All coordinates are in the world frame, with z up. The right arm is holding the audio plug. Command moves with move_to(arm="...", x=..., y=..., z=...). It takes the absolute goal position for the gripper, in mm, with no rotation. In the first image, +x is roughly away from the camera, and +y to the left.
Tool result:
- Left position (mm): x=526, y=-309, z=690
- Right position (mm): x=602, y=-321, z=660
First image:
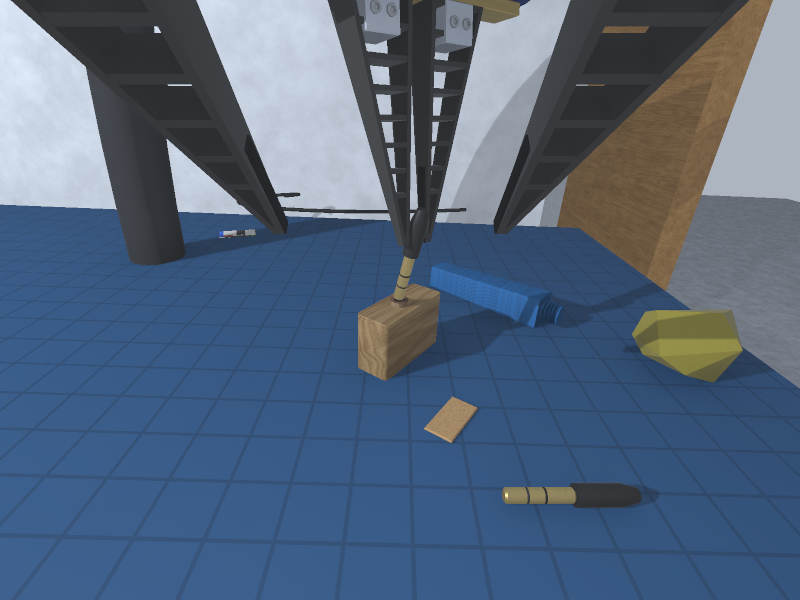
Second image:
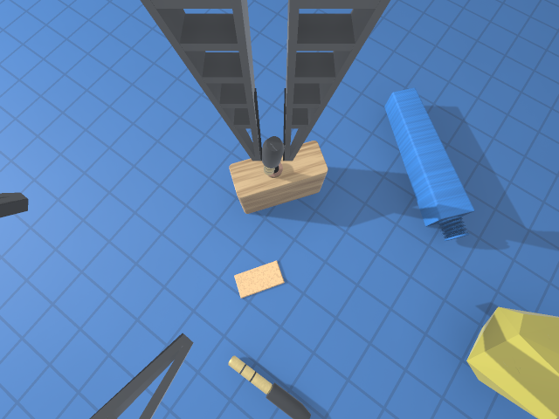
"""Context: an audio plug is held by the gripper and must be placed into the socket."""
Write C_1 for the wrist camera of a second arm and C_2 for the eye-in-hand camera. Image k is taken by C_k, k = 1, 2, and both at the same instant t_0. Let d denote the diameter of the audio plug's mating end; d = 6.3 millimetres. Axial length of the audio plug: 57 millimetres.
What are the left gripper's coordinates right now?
x=526, y=-309, z=690

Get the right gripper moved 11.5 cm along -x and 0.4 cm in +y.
move_to(arm="right", x=487, y=-317, z=660)
